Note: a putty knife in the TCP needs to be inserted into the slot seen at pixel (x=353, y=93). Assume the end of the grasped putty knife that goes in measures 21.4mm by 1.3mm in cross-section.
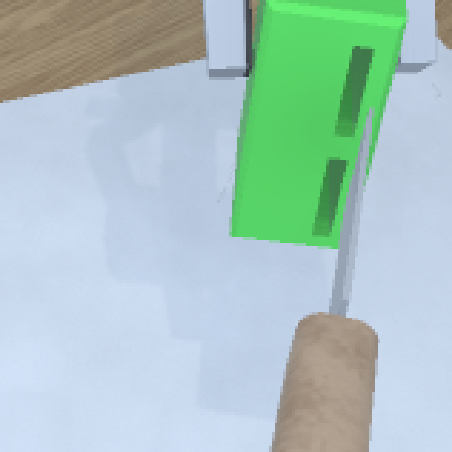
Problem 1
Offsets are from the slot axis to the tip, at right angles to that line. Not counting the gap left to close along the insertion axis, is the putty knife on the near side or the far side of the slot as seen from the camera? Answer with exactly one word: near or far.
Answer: far
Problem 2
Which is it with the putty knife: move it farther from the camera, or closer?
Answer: Move it closer to the camera, 11 mm.
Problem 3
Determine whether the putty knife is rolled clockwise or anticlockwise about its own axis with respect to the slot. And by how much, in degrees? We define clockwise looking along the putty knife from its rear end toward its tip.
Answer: 2° clockwise
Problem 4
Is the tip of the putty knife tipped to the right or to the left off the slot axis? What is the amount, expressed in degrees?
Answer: 6° right
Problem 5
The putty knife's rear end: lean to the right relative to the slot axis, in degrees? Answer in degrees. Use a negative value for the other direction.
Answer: -6
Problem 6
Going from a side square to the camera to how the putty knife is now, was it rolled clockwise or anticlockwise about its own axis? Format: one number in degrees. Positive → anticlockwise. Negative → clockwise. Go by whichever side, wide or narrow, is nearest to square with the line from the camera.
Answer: -6
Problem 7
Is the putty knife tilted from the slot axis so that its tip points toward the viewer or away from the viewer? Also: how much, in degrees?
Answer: 8° away
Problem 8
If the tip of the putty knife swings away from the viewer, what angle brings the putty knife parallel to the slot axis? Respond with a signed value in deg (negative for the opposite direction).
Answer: -8
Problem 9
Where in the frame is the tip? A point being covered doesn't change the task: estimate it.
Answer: (360, 147)
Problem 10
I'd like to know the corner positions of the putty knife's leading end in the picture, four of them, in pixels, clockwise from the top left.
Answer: (370, 106), (373, 107), (352, 186), (349, 186)
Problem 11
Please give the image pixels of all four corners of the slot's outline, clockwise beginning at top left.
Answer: (353, 45), (374, 48), (353, 138), (333, 135)
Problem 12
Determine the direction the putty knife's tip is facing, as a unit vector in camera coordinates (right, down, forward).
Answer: [0.13, -0.50, 0.86]
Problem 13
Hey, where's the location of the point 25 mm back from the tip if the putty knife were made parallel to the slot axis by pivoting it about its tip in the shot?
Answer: (365, 229)
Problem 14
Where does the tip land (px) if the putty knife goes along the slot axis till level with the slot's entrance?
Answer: (360, 133)
